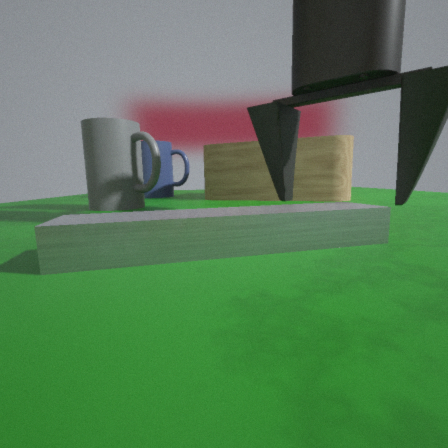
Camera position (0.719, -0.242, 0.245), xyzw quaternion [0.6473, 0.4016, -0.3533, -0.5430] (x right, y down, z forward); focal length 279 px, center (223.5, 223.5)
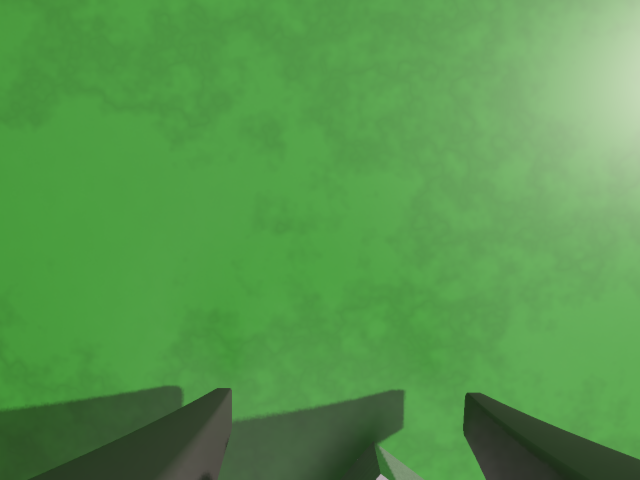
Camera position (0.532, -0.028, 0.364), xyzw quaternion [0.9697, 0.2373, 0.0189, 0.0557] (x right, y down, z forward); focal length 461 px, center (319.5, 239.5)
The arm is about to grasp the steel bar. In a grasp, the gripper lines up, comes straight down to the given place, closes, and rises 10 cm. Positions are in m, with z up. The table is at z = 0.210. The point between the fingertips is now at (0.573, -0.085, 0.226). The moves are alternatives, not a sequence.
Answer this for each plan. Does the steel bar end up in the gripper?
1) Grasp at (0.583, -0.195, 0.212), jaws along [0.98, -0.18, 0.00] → Yes.
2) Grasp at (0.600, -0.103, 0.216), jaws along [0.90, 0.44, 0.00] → No.
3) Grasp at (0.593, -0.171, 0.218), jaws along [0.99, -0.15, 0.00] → Yes.
